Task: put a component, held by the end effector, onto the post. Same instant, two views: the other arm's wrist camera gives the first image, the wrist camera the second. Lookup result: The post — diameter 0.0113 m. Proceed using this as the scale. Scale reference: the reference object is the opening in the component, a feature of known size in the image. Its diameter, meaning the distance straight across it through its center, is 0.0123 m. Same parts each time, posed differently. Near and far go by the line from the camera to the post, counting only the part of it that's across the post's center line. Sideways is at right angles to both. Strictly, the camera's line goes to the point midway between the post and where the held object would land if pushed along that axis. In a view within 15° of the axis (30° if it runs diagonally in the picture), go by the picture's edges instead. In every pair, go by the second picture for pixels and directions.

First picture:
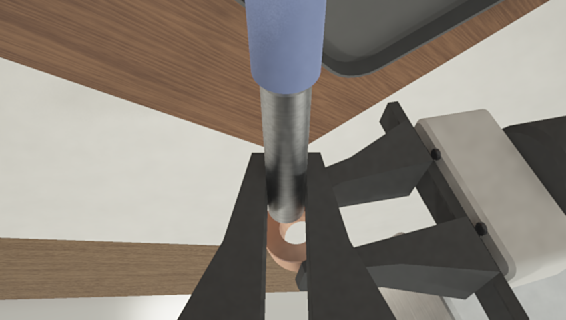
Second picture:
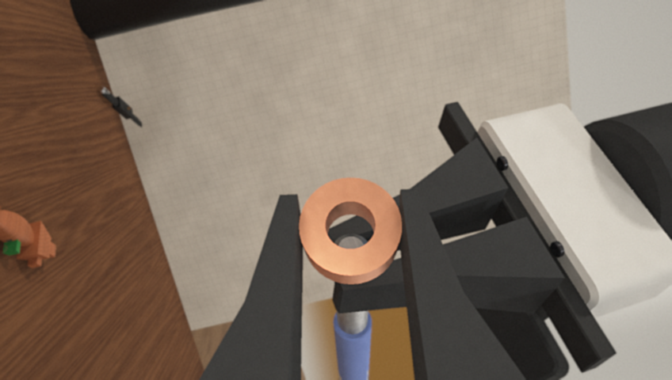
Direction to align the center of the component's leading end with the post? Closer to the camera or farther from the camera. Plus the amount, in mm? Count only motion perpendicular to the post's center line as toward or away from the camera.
farther, 3.9 mm
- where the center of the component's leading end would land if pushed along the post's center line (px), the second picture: (351, 260)

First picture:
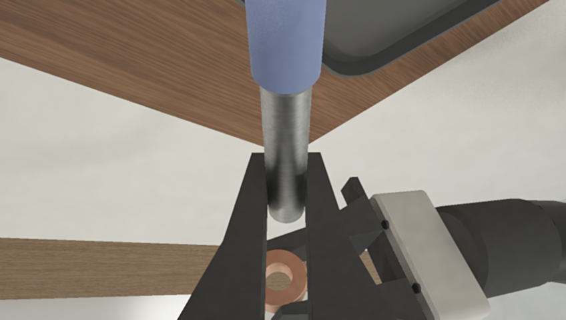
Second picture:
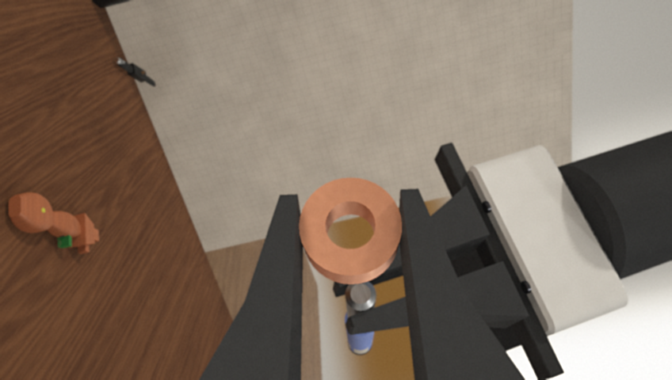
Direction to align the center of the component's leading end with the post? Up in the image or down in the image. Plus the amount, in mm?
down, 2.9 mm
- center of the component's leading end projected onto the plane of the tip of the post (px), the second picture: (353, 285)

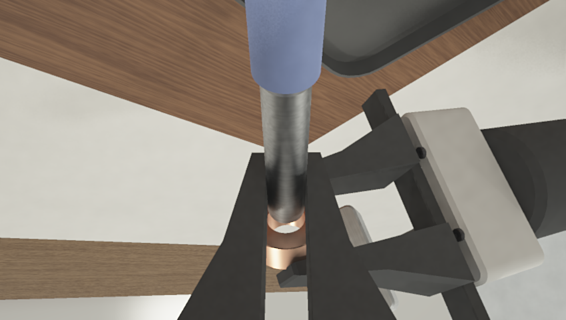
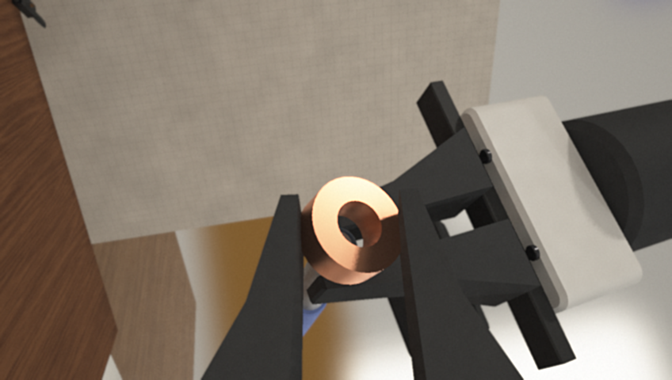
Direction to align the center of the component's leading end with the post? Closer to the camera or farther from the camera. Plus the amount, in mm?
0.0 mm
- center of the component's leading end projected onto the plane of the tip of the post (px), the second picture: (338, 244)

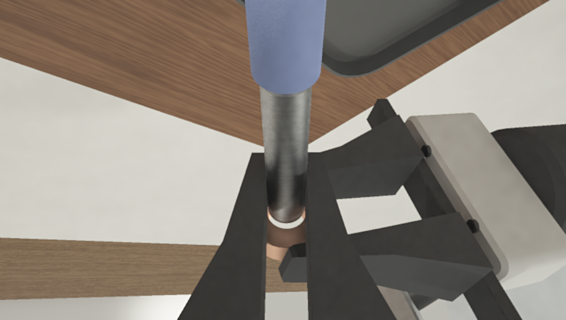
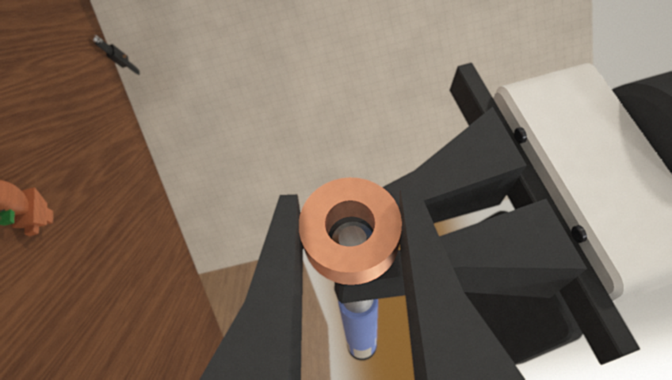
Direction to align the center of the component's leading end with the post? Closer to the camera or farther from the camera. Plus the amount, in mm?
farther, 0.2 mm
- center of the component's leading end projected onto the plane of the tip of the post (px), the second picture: (351, 239)
